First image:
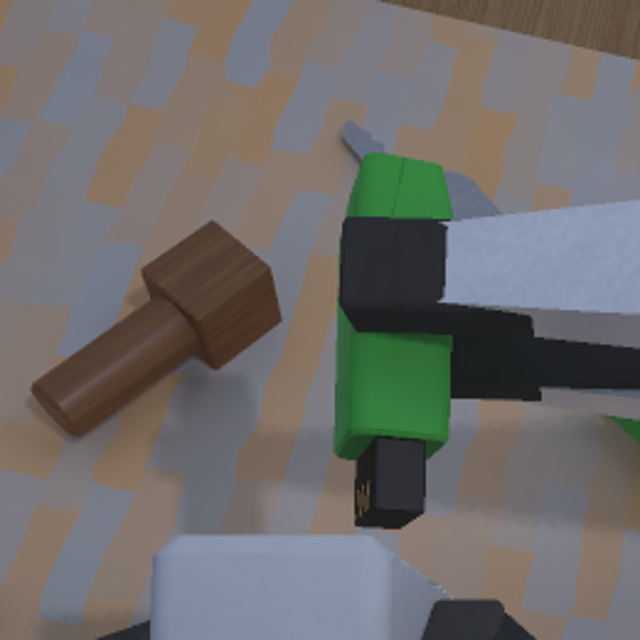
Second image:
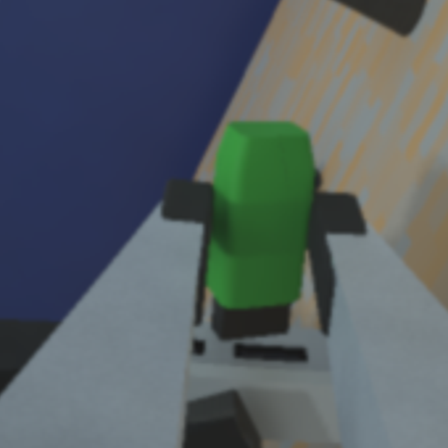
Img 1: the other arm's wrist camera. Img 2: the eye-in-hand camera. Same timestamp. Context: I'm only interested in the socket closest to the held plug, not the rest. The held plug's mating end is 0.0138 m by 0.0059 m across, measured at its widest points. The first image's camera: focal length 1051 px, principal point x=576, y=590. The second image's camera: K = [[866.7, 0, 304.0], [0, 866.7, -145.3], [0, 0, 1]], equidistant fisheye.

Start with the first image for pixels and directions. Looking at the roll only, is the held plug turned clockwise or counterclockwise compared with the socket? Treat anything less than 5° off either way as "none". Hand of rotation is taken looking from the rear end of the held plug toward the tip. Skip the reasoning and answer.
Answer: counterclockwise
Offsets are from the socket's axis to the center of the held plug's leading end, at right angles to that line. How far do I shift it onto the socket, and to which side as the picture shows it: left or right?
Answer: 2 mm to the left
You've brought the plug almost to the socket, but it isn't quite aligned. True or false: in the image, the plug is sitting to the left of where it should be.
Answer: False
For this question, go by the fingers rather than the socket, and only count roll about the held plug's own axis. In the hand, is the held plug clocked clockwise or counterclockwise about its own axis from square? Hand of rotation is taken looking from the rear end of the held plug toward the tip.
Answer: counterclockwise
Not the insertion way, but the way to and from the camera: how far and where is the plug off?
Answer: 5 mm too close to the camera
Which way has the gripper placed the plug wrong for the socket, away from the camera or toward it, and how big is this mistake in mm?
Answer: Toward the camera, 5 mm.
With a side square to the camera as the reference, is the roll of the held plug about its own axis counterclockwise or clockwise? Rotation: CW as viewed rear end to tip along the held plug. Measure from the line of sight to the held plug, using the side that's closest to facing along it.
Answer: counterclockwise
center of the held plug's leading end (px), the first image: x=387, y=520
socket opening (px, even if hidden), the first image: x=373, y=575
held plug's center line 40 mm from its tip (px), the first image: x=395, y=191
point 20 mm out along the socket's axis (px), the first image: x=376, y=413
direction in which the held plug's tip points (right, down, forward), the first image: [-0.01, 1.00, -0.09]
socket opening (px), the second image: x=270, y=352
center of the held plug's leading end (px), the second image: x=249, y=331
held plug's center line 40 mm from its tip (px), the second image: x=267, y=134
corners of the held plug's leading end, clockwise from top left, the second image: x=209, y=327, x=277, y=320, x=289, y=334, x=220, y=342
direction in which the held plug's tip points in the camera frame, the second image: [-0.10, 0.99, -0.04]
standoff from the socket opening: 6 mm
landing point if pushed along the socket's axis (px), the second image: x=247, y=357
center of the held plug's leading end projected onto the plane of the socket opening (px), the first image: x=387, y=571
